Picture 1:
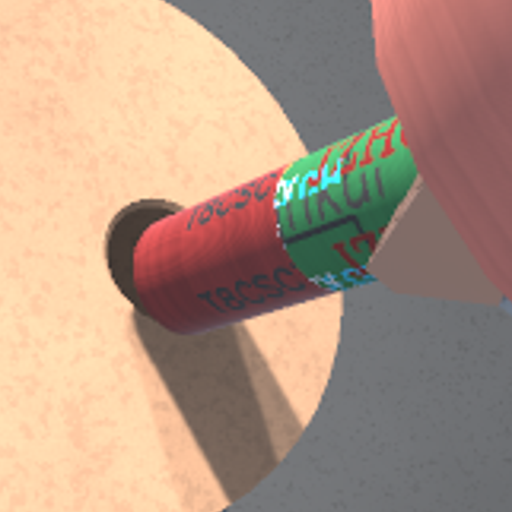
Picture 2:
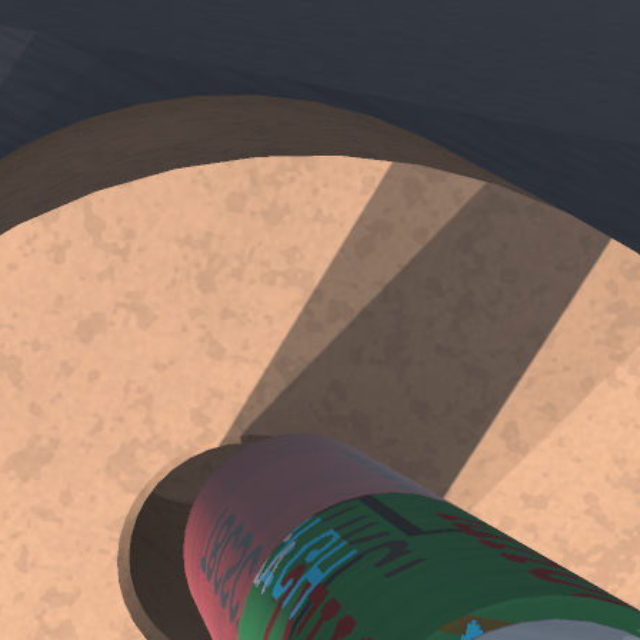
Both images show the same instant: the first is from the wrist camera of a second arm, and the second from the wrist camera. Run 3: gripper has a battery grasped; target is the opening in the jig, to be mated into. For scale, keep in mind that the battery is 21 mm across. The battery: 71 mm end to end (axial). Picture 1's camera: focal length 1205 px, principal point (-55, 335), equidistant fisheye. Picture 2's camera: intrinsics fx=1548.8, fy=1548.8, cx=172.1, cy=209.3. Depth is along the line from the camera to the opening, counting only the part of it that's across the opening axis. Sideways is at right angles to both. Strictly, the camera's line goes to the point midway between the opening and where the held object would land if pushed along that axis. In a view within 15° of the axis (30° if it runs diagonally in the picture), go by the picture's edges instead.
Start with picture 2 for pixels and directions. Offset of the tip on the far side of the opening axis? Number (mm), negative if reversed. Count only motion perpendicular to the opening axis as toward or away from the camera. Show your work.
Picture 2: tip at (298, 548), opening at (246, 559)
Picture 1: tip at (181, 276), opening at (165, 260)
Let g be the gap along the axis, d the offset away from picture 2's camera, and s the offset to the right in picture 2
s ≈ 4.8 mm
In picture 2 it looks 0.6 mm out along the axis: 0.4 g + 0.91 d - 0.04 s = 0.6
In picture 1 it looks 0.2 mm out along the axis: 0.57 g - 0.52 d - 0.64 s = 0.2
Solving: g = 4.7 mm, d = -1.2 mm
So: -1.2

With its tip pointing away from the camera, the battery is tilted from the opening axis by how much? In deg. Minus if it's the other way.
+11

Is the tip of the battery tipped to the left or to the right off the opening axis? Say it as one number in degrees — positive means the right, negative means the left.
-5
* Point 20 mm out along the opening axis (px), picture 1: (217, 216)
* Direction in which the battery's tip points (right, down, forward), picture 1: [-0.44, 0.18, 0.88]
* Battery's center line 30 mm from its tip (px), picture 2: (368, 625)
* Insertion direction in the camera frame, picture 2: [-0.08, -0.17, 0.98]
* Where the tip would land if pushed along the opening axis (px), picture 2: (290, 529)
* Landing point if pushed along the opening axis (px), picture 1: (169, 285)

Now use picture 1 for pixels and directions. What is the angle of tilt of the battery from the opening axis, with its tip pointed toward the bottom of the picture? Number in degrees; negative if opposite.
-11
